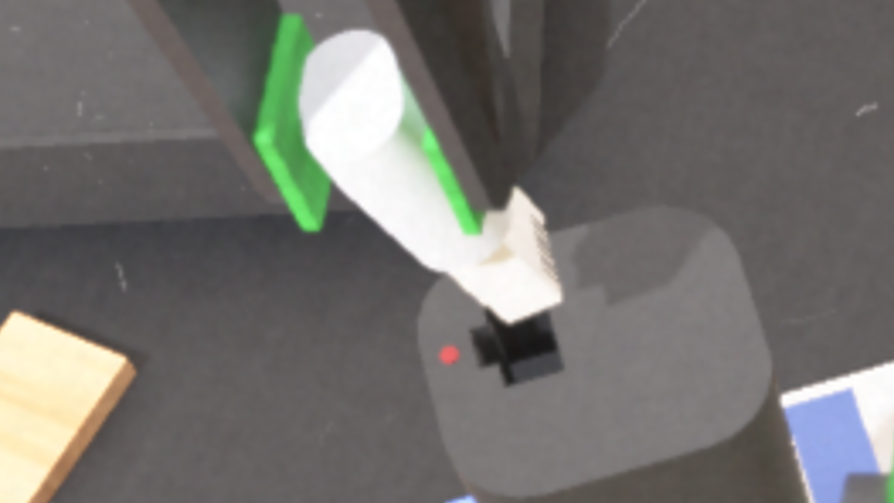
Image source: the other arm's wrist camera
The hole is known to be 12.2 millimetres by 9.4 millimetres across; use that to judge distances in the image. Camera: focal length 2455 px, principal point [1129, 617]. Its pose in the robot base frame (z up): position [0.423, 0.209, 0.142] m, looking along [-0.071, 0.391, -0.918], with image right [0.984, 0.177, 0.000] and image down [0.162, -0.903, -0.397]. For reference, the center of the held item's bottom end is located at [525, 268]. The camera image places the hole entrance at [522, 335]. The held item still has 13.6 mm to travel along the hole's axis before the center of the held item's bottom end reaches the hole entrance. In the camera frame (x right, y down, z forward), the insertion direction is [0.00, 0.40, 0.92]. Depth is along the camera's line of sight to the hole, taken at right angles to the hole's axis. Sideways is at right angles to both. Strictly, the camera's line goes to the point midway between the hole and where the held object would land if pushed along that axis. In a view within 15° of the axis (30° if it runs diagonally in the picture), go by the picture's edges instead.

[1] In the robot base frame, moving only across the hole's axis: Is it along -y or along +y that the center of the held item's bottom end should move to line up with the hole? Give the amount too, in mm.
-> -y, 1.2 mm
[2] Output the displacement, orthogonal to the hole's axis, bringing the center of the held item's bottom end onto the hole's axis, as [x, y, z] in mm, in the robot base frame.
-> [-3.2, -1.2, 0.0]
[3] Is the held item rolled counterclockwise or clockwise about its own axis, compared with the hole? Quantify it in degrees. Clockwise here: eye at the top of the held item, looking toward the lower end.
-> Clockwise, 2°
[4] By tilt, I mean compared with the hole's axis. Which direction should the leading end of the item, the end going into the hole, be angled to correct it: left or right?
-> left
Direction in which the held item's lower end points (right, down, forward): [0.24, 0.32, 0.92]
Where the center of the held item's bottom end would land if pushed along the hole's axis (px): [552, 330]
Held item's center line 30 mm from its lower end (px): [387, 133]
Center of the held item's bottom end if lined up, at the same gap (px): [495, 273]
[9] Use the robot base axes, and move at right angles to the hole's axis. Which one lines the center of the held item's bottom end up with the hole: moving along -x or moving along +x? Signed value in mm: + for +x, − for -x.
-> -3.2
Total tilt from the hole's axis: 14°
